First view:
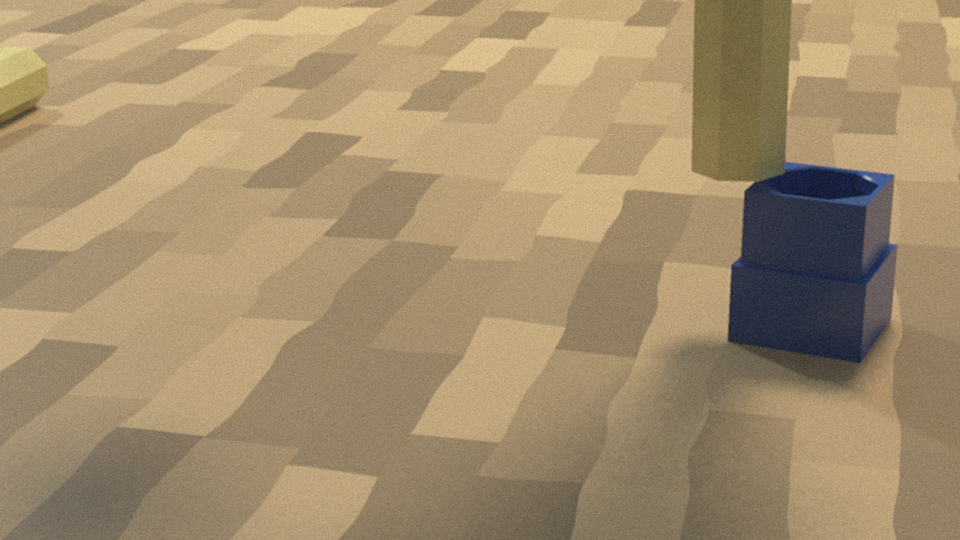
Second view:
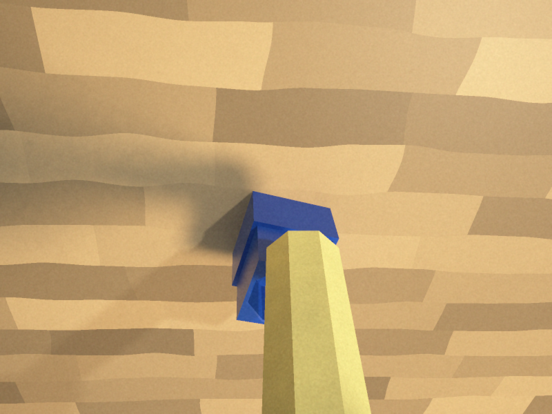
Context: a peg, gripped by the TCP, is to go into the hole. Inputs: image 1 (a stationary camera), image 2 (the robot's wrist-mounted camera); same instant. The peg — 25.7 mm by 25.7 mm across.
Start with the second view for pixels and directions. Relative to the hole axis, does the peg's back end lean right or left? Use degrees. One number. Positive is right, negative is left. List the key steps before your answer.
Tip at (302, 259)
50 mm back along its center line: (311, 382)
If it were straight, that would be at (323, 384)
The difference has a component of 11.1 px left
At about 3.77 px/mm, that's 11.1 / 3.77 = 2.9 mm
Its back end leans asin(2.9 / 50) = 3° that way, so its tip points right
Answer: -3

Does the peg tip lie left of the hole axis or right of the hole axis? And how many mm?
7.4 mm right

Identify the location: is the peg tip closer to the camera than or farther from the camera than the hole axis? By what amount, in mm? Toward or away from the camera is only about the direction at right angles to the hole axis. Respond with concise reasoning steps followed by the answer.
The second view: tip at (302, 259), hole at (287, 298)
The first view: tip at (738, 165), hole at (820, 182)
Let g be the gap along the axis, d the offset away from the second view's camera, and s the offset to the right in the second view
s ≈ 7.4 mm
In the second view it looks -13.3 mm out along the axis: 0.73 g + 0.68 d - 0.02 s = -13.3
In the first view it looks -23.0 mm across the axis (right is positive): 0.98 d - 0.18 s = -23.0
Solving: g = 2.6 mm, d = -22.1 mm
Answer: 22.1 mm closer

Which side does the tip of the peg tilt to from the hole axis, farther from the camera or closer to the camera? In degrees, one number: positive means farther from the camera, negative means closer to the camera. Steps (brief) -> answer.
If it were straight, the peg would be seen about 42° from end-on
It's seen about 41° from end-on
Its back end leans 42 - 41 = 1° closer to the camera, so its tip points farther from the camera
Answer: +1
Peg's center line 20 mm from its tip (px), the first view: (740, 97)
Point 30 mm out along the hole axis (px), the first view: (827, 76)
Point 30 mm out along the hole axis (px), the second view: (295, 364)
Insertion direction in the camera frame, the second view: [-0.06, -0.57, 0.82]
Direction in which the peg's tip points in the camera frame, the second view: [0.00, -0.55, 0.83]
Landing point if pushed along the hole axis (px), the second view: (301, 254)
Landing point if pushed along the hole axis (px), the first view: (737, 174)

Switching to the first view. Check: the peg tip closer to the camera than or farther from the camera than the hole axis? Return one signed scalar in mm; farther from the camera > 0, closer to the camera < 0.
+3.8

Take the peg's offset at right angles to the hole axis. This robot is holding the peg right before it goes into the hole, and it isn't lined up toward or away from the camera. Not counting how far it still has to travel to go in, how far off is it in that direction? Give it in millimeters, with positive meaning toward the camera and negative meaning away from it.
-3.8 mm
